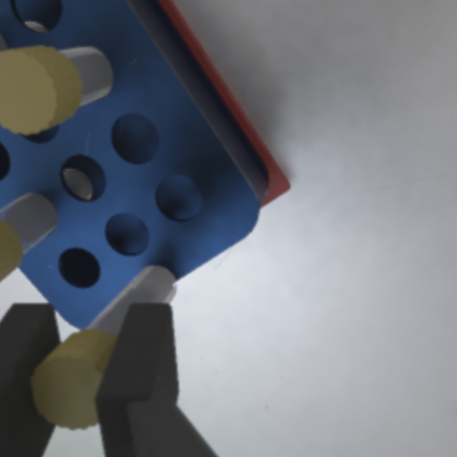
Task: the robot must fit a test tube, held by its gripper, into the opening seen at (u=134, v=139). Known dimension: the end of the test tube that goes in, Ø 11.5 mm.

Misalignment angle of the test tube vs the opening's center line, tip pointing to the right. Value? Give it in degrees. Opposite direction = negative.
-1
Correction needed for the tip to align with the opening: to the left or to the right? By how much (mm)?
left, 2.8 mm
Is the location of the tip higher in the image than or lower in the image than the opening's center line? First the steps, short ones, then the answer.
Tip at [157, 285], opening at [134, 139]
Gap along the axis ≈ 1.6 mm
Pushed straight in, it lands at [158, 282]
Its miss has a component of 143.5 px toward the bottom of the picture
Scale that way ≈ 3.79 px/mm
Offset = 143.5 / 3.79 = 37.9 mm
Answer: lower
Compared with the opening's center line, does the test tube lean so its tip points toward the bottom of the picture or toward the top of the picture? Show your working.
Tip at [157, 285]
50 mm back along its center line: [101, 355]
If it were straight, that would be at [98, 381]
The difference has a component of 26.0 px toward the top of the picture
At about 4.34 px/mm, that's 26.0 / 4.34 = 6.0 mm
Its back end leans asin(6.0 / 50) = 7° that way, so its tip points toward the bottom of the picture
Answer: down
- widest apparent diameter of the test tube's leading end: 38 px
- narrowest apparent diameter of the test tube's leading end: 35 px
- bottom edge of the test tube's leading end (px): [158, 303]
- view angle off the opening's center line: 19 deg
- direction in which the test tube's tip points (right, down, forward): [0.07, -0.38, 0.92]
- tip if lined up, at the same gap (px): [133, 140]
